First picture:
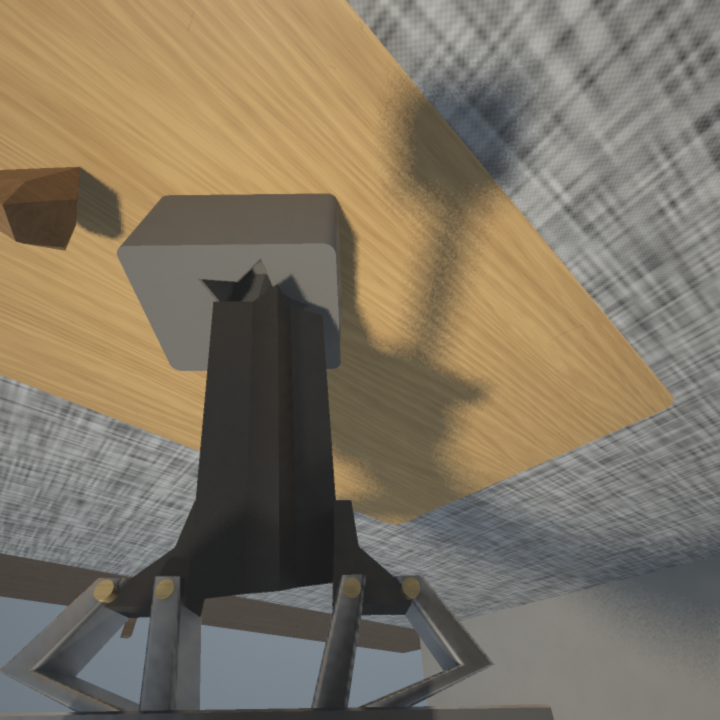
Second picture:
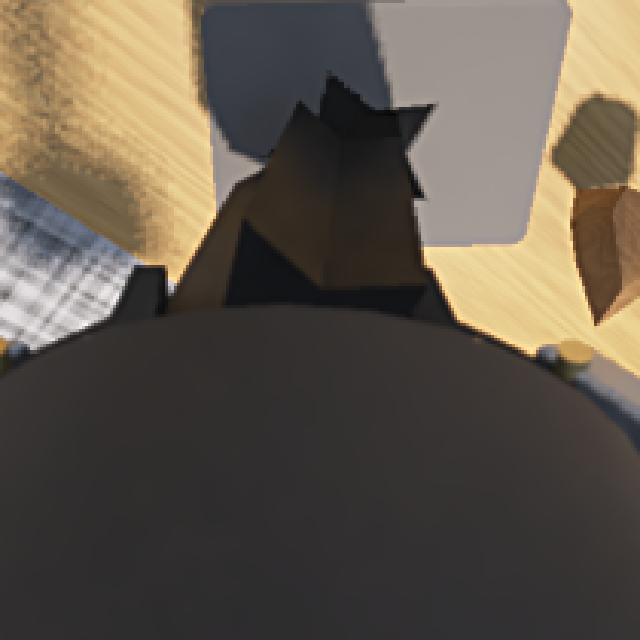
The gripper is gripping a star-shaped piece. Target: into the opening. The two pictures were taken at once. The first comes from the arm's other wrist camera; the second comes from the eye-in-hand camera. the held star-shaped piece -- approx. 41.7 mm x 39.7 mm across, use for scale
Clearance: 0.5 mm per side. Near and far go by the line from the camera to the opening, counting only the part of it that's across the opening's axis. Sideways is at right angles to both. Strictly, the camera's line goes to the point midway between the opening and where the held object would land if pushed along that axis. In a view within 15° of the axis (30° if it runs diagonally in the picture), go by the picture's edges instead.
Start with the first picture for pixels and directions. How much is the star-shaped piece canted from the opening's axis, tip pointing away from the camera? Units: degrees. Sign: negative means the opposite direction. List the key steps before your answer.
If it were straight, the star-shaped piece would be seen about 40° from end-on
It's seen about 55° from end-on
Its back end leans 55 - 40 = 15° away from the camera, so its tip points toward the camera
Answer: -15

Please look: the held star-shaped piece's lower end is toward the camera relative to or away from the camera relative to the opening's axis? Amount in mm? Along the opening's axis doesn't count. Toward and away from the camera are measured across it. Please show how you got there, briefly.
The first picture: tip at [267, 318], opening at [253, 306]
The second picture: tip at [324, 187], opening at [355, 155]
Let g be the gap along the axis, d the offset away from the first picture's camera, and s the offset to the right in the first picture
s ≈ 6.8 mm
In the first picture it looks 2.8 mm out along the axis: 0.63 g + 0.78 d - 0.02 s = 2.8
In the second picture it looks 6.4 mm out along the axis: 0.5 g - 0.75 d - 0.43 s = 6.4
Solving: g = 11.0 mm, d = -5.1 mm
Answer: 5.1 mm toward

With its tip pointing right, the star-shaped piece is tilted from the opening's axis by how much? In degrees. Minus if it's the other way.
-11

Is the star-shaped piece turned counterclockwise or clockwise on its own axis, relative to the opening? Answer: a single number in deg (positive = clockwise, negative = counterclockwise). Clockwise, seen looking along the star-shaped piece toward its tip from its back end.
1
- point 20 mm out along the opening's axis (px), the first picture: [244, 337]
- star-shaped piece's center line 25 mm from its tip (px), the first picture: [267, 374]
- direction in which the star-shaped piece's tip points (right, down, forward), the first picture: [-0.10, -0.88, 0.47]
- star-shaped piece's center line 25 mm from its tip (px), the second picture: [318, 217]
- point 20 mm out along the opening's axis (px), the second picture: [361, 198]
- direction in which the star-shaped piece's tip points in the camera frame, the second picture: [0.10, -0.39, 0.92]
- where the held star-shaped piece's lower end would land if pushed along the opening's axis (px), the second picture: [322, 163]
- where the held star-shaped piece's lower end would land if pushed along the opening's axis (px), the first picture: [271, 302]

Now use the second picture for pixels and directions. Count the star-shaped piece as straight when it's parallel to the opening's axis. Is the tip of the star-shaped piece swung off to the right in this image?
Yes.
